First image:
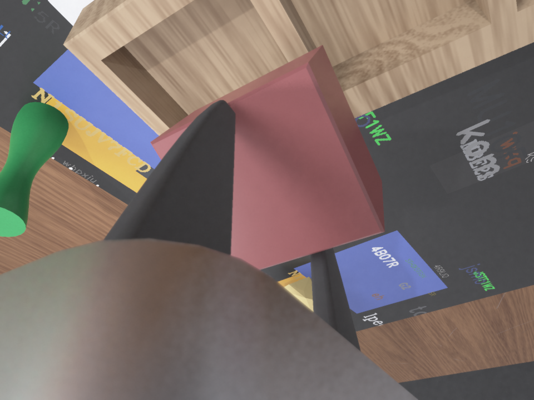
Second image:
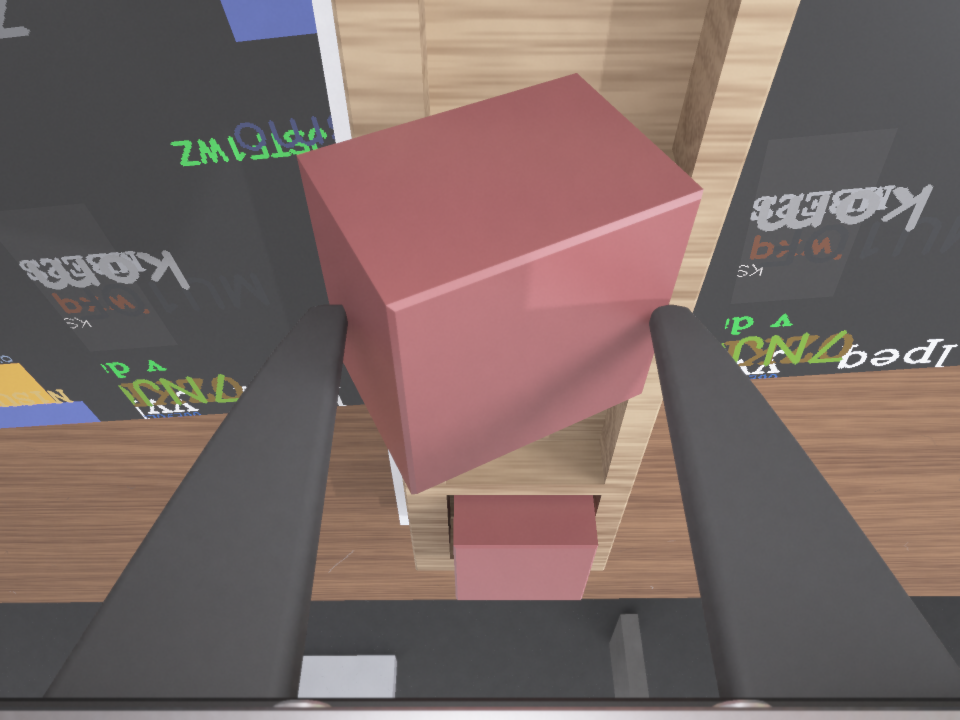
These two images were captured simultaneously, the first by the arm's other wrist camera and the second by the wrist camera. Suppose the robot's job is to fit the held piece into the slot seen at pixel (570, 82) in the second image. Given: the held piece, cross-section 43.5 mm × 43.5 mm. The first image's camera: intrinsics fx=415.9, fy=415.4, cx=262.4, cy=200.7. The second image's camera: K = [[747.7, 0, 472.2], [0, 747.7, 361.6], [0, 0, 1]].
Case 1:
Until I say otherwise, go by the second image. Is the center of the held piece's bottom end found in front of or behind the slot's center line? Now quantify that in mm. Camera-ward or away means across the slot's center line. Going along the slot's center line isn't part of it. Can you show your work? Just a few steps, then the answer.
The second image: leading end at [446, 226], slot at [570, 82]
The first image: leading end at [287, 144], slot at [213, 83]
Let g be the gap along the axis, d the offset away from the second image's camera, and s the offset to the right in the second image
s ≈ -21.3 mm
In the second image it looks 17.9 mm out along the axis: 0.53 g + 0.84 d + 0.13 s = 17.9
In the first image it looks 14.7 mm out along the axis: 0.58 g - 0.58 d - 0.57 s = 14.7
Solving: g = 17.8 mm, d = 13.4 mm
Final answer: behind, 13.4 mm

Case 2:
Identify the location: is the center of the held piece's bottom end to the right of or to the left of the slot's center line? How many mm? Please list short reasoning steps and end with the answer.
Leading end at [446, 226], slot at [570, 82]
Gap along the axis ≈ 17.9 mm
Pushed straight in, it lands at [448, 158]
Its miss has a component of 125.1 px to the left
Scale that way ≈ 5.88 px/mm
Offset = 125.1 / 5.88 = 21.3 mm
Final answer: left, 21.3 mm

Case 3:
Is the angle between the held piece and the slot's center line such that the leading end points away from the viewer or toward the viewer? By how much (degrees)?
toward, 2°

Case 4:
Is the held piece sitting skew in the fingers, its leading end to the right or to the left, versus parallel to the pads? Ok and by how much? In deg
left, 27°

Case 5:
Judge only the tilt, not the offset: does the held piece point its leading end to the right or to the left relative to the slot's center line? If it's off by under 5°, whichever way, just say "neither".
left

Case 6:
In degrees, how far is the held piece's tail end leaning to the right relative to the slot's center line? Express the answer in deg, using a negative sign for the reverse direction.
27

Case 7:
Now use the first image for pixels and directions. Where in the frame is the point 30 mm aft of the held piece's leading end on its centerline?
[266, 184]

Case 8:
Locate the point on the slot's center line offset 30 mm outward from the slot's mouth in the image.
[205, 149]

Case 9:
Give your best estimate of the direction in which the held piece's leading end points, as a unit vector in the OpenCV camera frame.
[0.22, -0.45, 0.87]

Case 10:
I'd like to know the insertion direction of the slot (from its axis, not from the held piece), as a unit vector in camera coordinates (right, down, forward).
[-0.01, -0.78, 0.63]

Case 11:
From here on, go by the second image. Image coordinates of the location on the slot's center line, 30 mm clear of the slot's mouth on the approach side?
[588, 202]

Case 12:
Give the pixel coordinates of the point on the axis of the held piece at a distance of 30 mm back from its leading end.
[539, 353]

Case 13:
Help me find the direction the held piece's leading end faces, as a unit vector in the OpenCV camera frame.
[-0.46, -0.70, 0.55]

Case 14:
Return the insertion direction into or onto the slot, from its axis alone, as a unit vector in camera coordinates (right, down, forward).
[0.00, -0.79, 0.62]

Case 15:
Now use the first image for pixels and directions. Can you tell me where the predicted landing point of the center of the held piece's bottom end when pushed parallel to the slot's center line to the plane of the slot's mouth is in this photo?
[285, 107]

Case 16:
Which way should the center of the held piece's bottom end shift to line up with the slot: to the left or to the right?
left
